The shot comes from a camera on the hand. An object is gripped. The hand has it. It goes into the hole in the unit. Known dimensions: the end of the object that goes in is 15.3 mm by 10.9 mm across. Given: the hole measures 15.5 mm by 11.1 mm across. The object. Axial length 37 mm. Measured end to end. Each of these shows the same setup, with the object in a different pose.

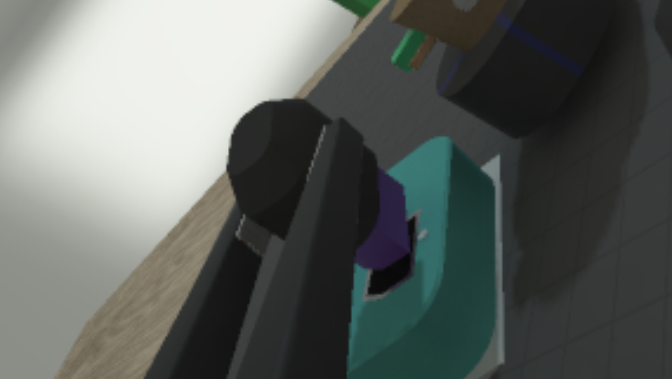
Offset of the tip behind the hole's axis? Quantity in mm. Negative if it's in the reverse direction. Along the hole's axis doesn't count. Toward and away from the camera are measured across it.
4
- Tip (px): x=386, y=232
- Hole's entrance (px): x=391, y=258
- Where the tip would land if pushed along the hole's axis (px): x=394, y=239

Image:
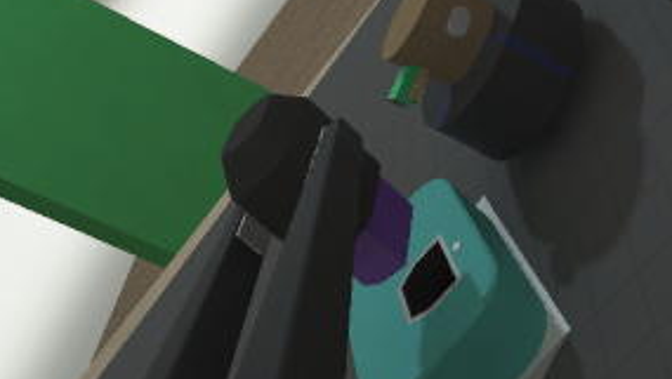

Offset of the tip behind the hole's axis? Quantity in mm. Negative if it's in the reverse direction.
-2
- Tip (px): x=389, y=250
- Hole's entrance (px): x=426, y=280
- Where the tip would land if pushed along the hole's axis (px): x=429, y=284

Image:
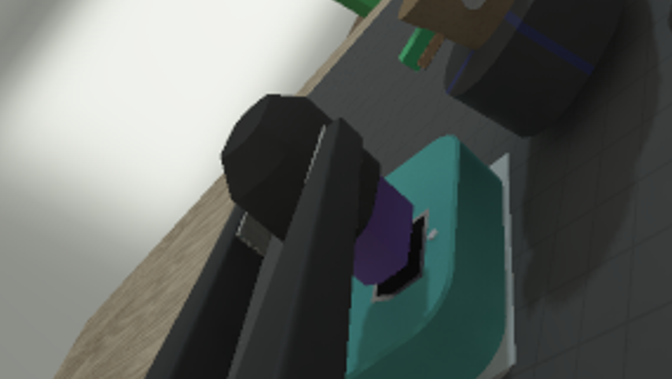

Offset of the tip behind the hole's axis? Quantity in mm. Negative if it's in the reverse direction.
0
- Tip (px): x=390, y=249
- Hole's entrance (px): x=400, y=258
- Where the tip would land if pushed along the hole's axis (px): x=400, y=258
